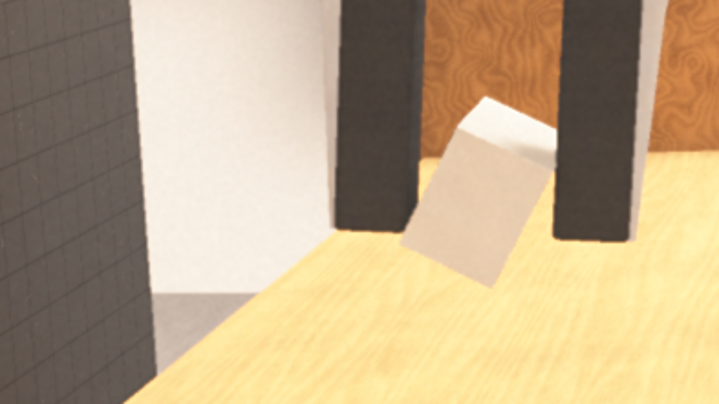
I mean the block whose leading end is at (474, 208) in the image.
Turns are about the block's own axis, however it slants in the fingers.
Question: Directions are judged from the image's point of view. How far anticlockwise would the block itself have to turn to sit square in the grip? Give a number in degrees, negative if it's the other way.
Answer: +24
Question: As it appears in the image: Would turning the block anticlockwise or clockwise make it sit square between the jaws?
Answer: Anticlockwise
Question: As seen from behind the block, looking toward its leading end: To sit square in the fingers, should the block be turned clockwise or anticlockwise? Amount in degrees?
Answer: 24° clockwise
